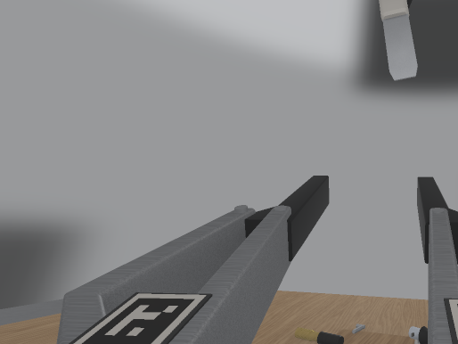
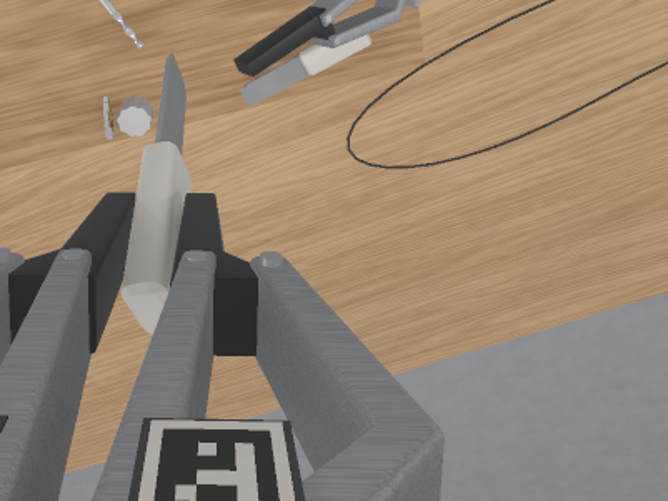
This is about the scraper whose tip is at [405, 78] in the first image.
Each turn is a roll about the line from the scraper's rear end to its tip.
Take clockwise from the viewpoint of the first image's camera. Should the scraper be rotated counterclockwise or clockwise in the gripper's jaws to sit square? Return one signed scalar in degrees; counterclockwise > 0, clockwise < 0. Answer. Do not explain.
16
